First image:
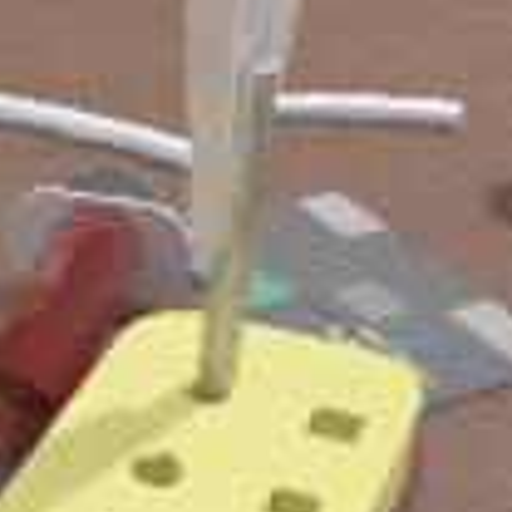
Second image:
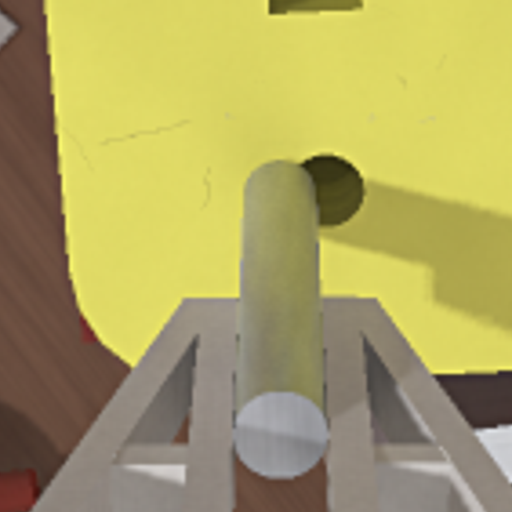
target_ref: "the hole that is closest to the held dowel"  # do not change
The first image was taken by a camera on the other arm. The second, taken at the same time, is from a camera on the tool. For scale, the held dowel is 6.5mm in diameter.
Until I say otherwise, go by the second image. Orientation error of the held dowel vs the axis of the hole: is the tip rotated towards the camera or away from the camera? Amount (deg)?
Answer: 0 deg
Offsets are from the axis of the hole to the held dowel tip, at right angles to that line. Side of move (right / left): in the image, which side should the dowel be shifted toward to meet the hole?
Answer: Right
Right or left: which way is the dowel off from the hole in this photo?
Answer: It's off to the left.
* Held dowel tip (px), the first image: [216, 376]
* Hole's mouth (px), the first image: [207, 392]
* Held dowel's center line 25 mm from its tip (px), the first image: [234, 232]
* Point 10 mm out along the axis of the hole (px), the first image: [214, 337]
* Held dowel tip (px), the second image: [279, 194]
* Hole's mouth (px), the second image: [325, 191]
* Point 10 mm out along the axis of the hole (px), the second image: [328, 228]
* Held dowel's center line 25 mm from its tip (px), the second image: [280, 297]
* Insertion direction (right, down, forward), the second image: [-0.02, -0.31, 0.95]
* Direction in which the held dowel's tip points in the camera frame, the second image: [-0.02, -0.31, 0.95]
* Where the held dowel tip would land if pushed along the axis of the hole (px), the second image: [279, 192]
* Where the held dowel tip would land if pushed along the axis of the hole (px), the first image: [215, 380]
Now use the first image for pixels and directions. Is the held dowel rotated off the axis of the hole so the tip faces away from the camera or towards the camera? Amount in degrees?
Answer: 0 deg
